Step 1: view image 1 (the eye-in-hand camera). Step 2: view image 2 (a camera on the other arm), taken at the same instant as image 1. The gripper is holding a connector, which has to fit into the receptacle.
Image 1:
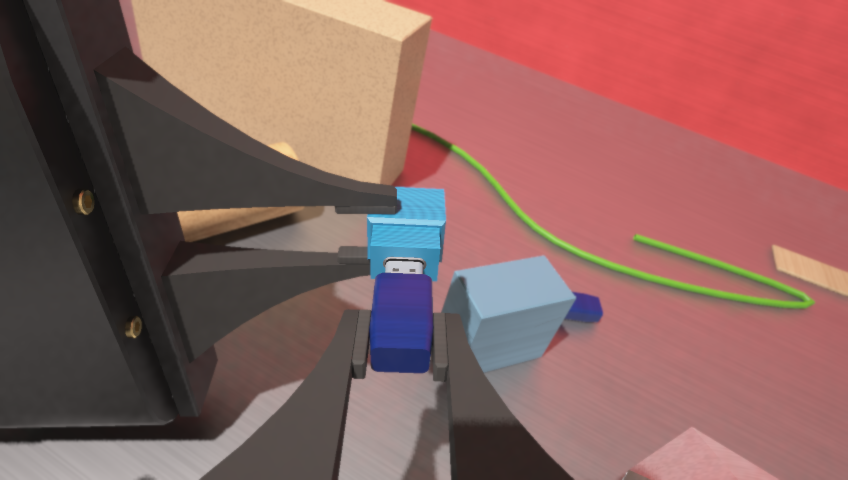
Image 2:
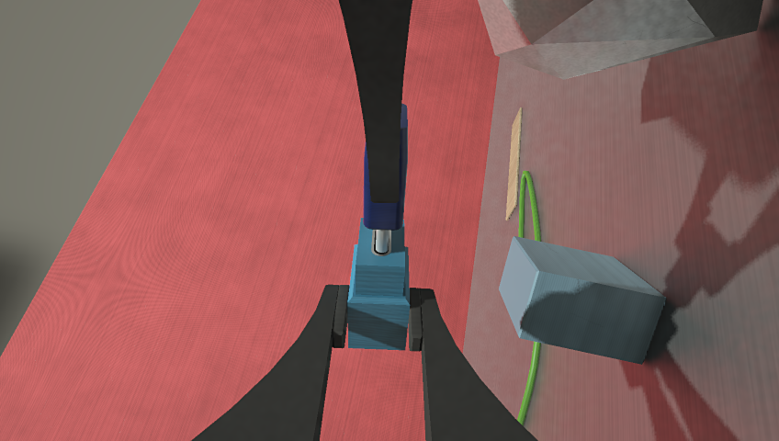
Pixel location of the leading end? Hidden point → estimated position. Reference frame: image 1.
[404, 264]
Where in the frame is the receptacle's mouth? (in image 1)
[404, 264]
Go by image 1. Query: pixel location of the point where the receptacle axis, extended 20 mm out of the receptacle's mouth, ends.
[401, 329]
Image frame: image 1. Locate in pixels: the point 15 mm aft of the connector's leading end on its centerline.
[402, 312]
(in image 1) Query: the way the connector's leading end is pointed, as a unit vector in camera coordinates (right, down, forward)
[0.00, -0.59, 0.80]
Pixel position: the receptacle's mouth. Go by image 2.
[381, 240]
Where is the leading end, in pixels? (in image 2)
[382, 240]
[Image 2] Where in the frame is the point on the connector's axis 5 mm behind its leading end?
[383, 220]
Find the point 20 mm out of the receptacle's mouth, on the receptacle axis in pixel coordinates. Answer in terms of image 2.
[385, 154]
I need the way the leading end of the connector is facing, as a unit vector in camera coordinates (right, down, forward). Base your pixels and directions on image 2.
[-0.04, 0.80, 0.59]
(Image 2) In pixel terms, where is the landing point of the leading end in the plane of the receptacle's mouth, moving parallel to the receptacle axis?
[382, 241]
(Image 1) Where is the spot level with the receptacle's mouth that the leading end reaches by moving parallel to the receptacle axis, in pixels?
[404, 264]
